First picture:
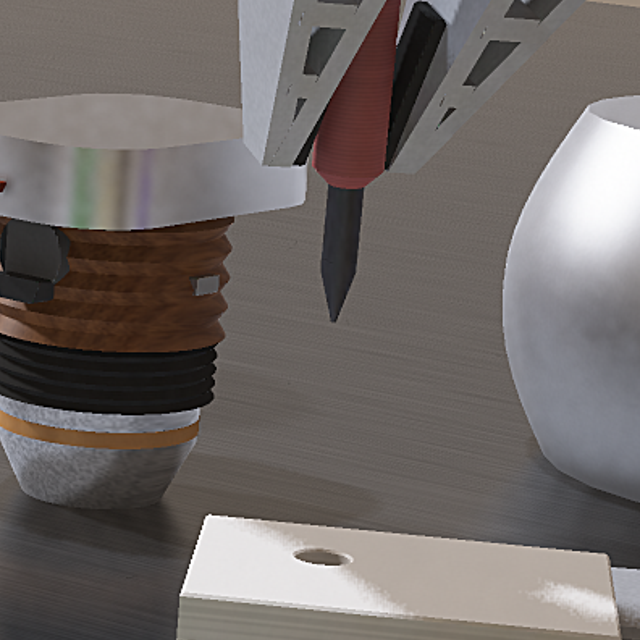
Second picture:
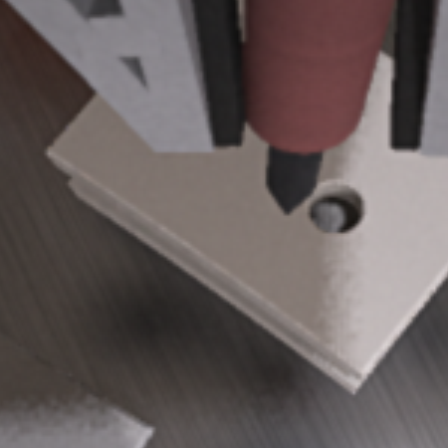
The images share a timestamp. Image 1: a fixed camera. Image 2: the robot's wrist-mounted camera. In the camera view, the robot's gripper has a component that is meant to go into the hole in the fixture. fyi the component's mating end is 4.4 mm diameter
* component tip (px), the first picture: (333, 321)
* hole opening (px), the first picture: (323, 556)
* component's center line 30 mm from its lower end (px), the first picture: (355, 86)
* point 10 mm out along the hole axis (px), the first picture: (329, 477)
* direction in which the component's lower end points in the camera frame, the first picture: [-0.06, 0.95, 0.32]
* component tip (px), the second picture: (287, 211)
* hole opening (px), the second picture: (336, 207)
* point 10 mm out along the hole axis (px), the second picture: (340, 178)
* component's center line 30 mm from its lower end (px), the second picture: (314, 21)
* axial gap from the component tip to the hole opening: 27 mm
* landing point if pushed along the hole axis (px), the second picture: (289, 282)
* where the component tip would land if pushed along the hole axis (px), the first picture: (315, 532)
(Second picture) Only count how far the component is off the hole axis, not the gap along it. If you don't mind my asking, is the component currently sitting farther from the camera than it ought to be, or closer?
closer
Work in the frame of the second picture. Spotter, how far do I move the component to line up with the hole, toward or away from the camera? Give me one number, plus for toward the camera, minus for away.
-10 mm
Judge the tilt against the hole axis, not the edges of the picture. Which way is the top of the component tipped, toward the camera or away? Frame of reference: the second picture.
away
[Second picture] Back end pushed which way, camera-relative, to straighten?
Toward the camera.
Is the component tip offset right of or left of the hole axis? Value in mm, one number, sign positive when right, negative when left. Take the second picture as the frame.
-5
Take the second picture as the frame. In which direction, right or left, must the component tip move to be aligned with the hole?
right
